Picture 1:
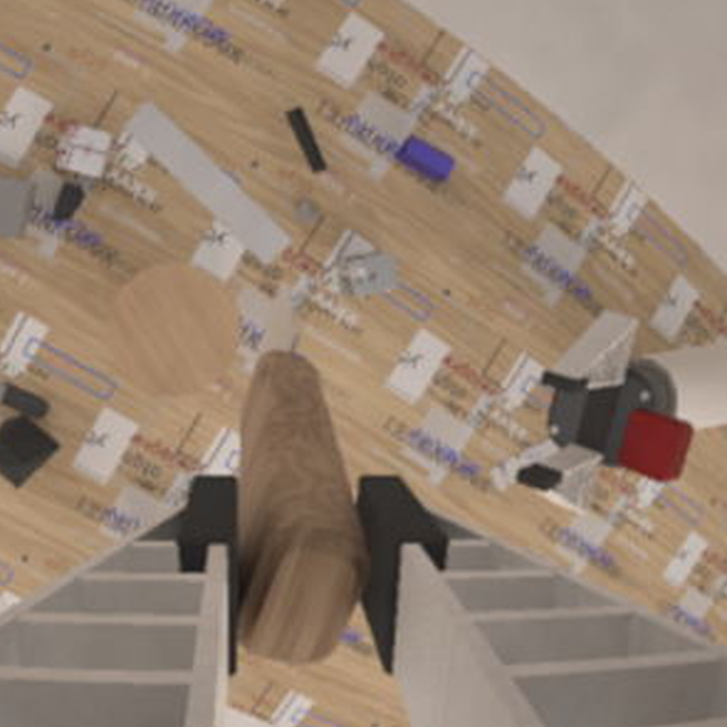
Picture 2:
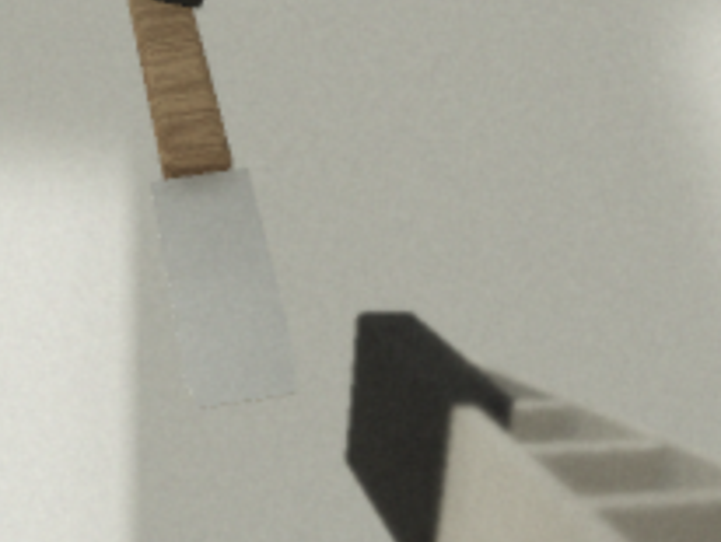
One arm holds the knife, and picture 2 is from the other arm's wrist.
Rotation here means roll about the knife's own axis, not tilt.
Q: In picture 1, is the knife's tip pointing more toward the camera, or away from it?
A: away
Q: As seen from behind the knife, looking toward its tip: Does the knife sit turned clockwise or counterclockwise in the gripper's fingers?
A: clockwise
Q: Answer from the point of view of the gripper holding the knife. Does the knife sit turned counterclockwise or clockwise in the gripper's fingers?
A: clockwise
